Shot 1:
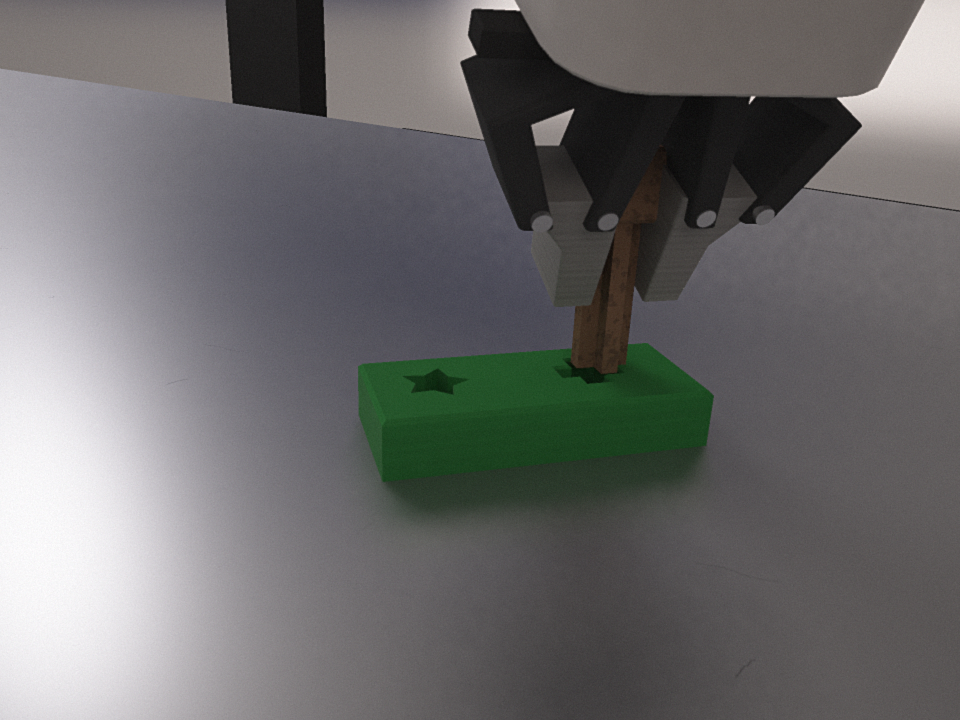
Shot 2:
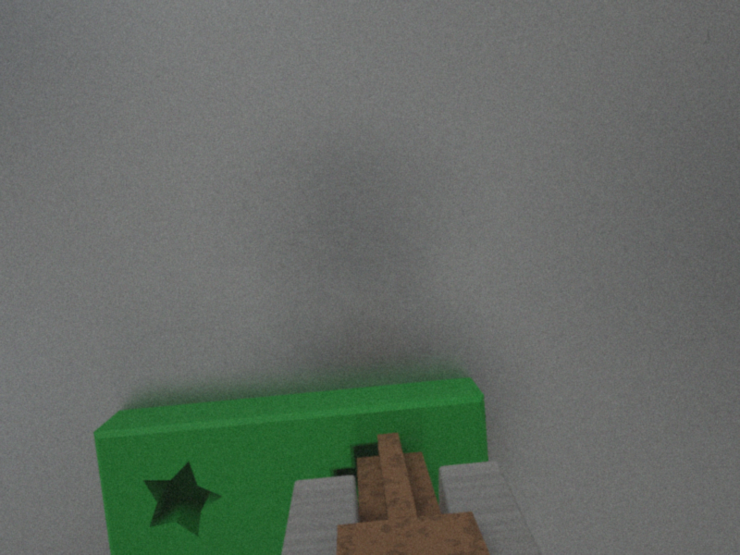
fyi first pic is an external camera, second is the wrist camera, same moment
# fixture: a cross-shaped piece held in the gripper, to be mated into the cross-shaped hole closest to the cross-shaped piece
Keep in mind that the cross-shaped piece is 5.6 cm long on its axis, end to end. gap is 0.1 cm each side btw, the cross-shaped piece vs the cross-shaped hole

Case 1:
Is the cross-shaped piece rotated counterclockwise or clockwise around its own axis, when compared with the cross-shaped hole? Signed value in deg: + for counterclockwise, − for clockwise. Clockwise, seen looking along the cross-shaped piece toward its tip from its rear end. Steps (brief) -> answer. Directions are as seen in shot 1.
Across its tip, its midline runs from (573, 365) to (622, 361)
Matched to the cross-shaped hole, that would run from (573, 365) to (622, 361)
So it's rolled about 0°
Answer: 0
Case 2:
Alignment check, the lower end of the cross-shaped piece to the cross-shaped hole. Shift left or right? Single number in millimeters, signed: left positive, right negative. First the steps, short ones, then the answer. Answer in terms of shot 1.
Tip at (598, 363), cross-shaped hole at (588, 369)
Gap along the axis ≈ 0.2 mm
Pushed straight in, it lands at (598, 363)
Its miss has a component of 9.5 px right
Scale that way ≈ 3.9 px/mm
Offset = 9.5 / 3.9 = 2.4 mm
Answer: 2.4
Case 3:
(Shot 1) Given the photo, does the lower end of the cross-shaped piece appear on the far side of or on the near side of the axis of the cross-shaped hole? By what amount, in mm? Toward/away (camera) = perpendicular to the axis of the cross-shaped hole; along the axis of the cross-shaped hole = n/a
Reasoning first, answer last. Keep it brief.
Shot 1: tip at (598, 363), cross-shaped hole at (588, 369)
Shot 2: tip at (390, 464), cross-shaped hole at (371, 481)
Let g be the gap along the axis, d the offset away from shot 1's camera, and s the offset to the right in shot 1
s ≈ 2.4 mm
In shot 1 it looks 1.9 mm out along the axis: 0.93 g + 0.38 d = 1.9
In shot 2 it looks -2.9 mm out along the axis: 0.42 g - 0.82 d + 0.39 s = -2.9
Solving: g = 0.1 mm, d = 4.7 mm
Answer: Far side, 4.7 mm
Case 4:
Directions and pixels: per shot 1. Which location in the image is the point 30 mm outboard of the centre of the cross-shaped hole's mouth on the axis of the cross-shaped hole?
(598, 255)
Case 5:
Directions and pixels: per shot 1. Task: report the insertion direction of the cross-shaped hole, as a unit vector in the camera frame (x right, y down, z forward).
[-0.04, 0.93, 0.37]
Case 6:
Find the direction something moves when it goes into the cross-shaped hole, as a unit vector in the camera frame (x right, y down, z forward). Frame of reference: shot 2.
[-0.04, -0.10, 0.99]
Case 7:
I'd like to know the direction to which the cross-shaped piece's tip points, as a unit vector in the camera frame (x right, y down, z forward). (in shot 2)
[-0.04, -0.10, 0.99]
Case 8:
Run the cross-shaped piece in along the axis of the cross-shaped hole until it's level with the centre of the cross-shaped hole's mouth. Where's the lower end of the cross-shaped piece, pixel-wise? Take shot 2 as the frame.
(390, 464)
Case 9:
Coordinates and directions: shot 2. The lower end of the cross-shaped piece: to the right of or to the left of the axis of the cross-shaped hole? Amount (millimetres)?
Right, 4.4 mm
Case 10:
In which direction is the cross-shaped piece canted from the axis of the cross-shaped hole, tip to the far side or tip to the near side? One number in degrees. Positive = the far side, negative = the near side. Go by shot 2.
0
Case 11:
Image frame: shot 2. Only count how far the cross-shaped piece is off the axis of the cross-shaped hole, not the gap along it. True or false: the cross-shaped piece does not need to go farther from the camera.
False
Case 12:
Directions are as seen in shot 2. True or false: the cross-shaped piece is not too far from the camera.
True
